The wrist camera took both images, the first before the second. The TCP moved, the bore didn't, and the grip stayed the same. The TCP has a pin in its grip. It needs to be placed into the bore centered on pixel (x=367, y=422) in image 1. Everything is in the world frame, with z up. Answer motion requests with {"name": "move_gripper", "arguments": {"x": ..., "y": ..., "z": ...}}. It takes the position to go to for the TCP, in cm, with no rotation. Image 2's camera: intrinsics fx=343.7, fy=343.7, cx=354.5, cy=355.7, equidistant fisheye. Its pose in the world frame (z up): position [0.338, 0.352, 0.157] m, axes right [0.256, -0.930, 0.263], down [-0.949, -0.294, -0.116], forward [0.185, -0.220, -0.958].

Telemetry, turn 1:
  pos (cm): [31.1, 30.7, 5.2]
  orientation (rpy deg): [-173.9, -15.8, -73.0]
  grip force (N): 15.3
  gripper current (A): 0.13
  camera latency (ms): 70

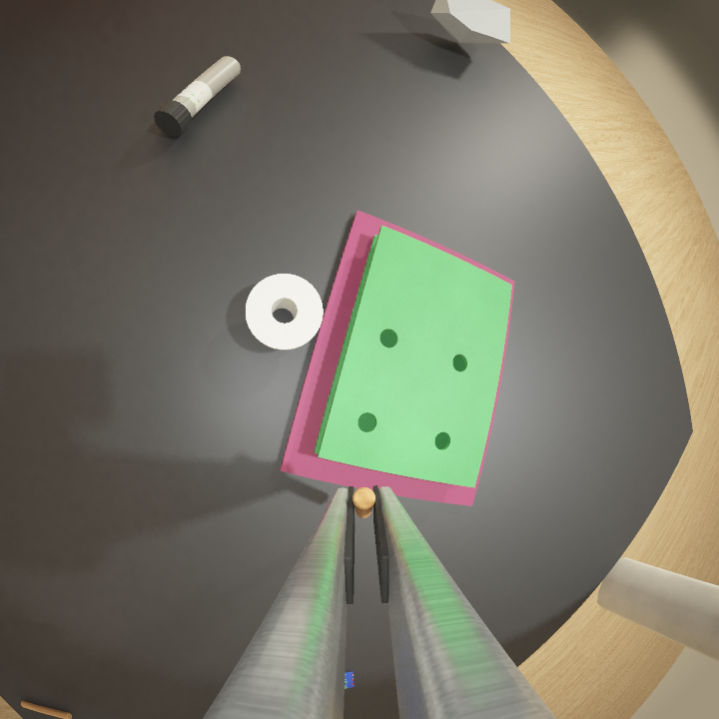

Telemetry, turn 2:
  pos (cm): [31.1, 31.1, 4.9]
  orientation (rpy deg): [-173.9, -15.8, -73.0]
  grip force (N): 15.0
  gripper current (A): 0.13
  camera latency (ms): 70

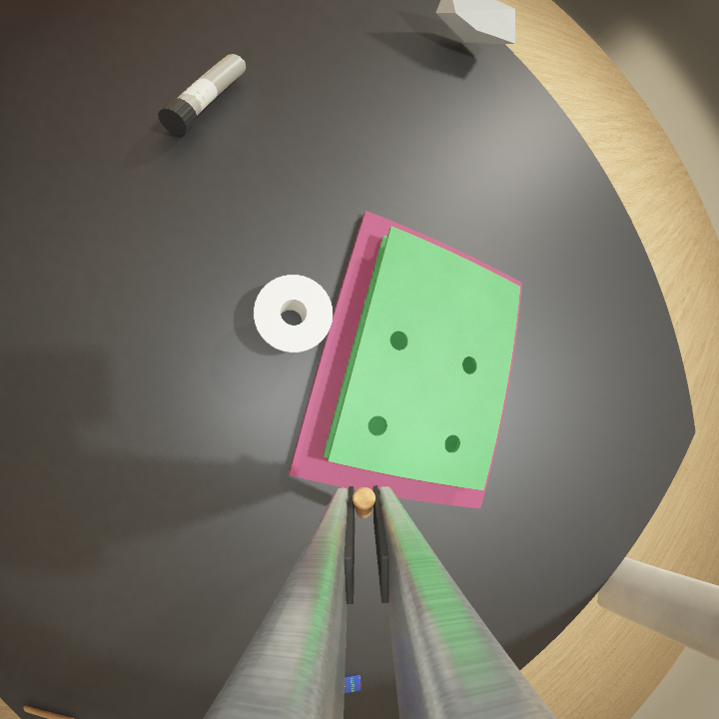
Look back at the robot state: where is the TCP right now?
[31.1, 31.1, 4.9]

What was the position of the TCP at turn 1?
[31.1, 30.7, 5.2]

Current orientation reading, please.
[-173.9, -15.8, -73.0]
